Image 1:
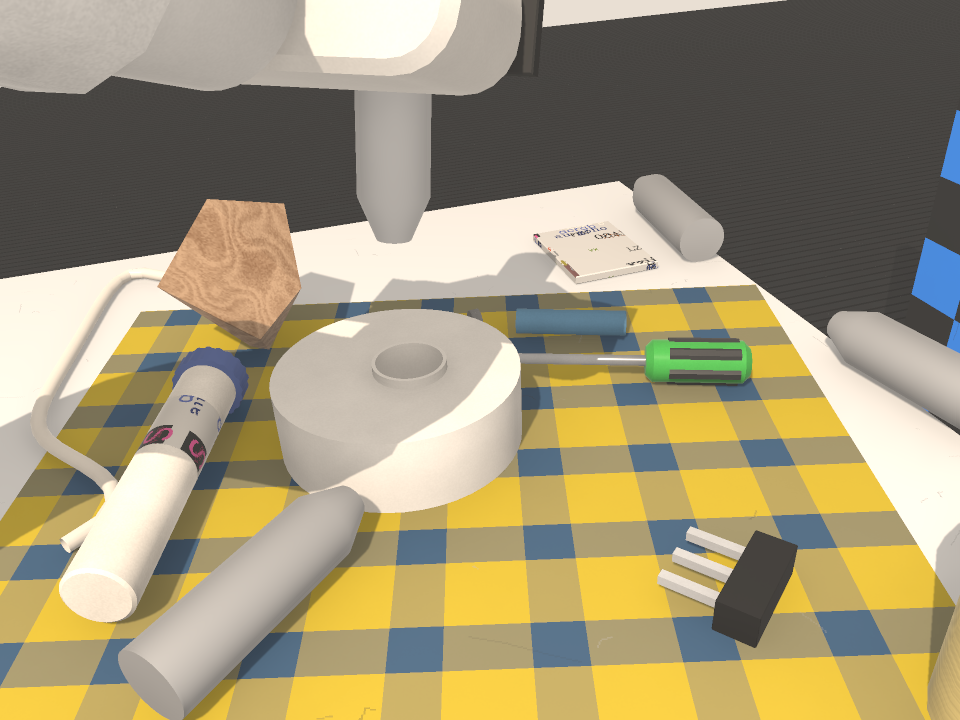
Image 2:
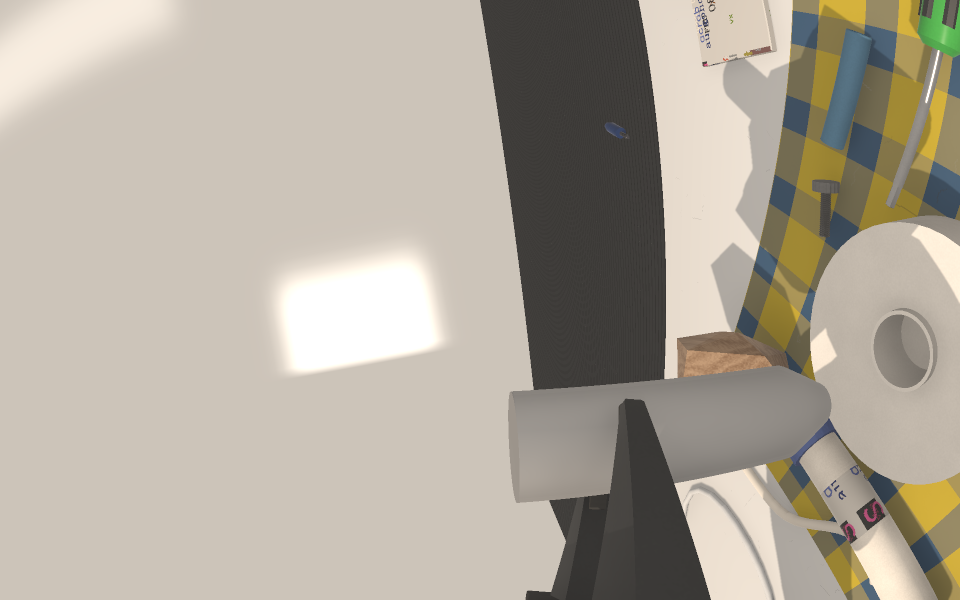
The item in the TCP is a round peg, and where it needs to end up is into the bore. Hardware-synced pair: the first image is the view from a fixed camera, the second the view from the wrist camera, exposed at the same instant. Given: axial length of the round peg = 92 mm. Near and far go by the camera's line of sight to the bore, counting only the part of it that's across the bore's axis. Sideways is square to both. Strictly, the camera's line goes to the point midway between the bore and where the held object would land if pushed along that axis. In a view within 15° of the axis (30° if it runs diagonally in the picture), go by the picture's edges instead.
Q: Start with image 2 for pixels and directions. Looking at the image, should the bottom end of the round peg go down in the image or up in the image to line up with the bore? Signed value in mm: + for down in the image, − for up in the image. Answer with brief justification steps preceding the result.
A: Tip at (816, 404), bore at (900, 351)
Gap along the axis ≈ 54.5 mm
Pushed straight in, it lands at (903, 356)
Its miss has a component of 6.0 px down in the image
Scale that way ≈ 2.65 px/mm
Offset = 6.0 / 2.65 = 2.3 mm
=> -2.3
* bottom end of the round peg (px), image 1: (394, 238)
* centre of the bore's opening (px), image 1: (409, 360)
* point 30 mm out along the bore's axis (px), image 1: (402, 294)
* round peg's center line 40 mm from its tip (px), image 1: (393, 128)
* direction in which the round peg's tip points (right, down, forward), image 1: [-0.03, 0.92, 0.39]
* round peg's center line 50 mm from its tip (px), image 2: (676, 430)
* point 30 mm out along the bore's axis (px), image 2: (858, 375)
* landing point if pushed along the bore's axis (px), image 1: (406, 363)
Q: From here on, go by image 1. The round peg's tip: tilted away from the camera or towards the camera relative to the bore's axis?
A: towards
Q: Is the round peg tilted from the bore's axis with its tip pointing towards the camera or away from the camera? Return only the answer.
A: towards
